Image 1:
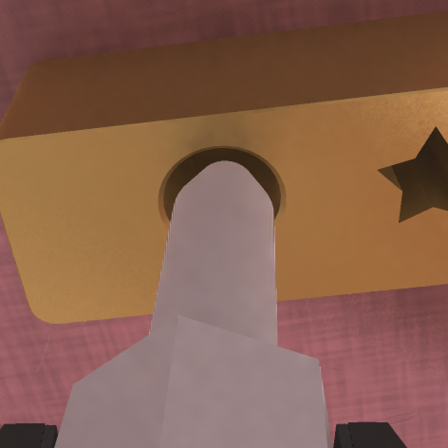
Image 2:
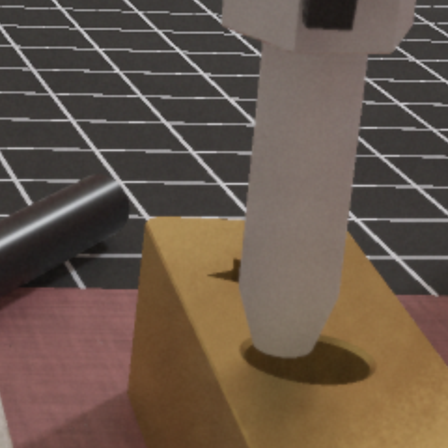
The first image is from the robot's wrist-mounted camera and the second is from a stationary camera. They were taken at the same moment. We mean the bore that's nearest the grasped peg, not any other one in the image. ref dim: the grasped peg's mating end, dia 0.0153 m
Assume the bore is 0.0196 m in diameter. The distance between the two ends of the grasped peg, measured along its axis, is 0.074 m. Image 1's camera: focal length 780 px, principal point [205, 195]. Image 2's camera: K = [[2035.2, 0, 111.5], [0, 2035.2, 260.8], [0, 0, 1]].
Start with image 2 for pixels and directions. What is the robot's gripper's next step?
Swing the grasped peg's tail end 4° away from the camera, pivoting on its leading end. Shift the grasped peg 4 mm right. Then guide it straight in.
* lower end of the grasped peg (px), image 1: [225, 186]
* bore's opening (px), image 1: [222, 202]
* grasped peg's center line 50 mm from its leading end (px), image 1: [207, 415]
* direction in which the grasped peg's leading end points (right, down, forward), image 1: [0.06, -0.49, 0.87]
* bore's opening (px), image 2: [307, 357]
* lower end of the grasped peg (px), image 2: [282, 343]
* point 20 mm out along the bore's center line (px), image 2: [324, 235]
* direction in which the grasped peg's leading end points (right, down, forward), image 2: [-0.07, 0.91, 0.40]
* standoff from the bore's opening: 2 mm
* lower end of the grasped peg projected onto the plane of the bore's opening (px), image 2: [281, 354]
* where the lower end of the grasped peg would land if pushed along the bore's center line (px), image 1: [225, 181]
